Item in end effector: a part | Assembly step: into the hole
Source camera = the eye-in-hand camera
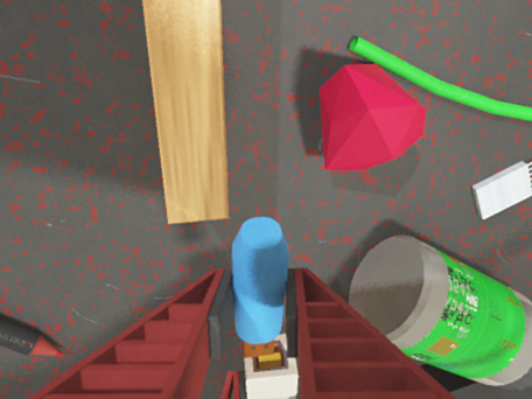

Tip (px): (257,344)
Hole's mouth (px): (269,355)
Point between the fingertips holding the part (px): (260,285)
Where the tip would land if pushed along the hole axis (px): (257,356)
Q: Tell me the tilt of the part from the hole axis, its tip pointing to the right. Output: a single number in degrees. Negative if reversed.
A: -2
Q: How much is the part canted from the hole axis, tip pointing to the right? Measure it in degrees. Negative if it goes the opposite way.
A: -2
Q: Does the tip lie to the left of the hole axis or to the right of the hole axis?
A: Left
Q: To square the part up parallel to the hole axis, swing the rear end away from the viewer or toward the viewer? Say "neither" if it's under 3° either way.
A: Away
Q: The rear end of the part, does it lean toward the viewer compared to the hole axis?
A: Yes
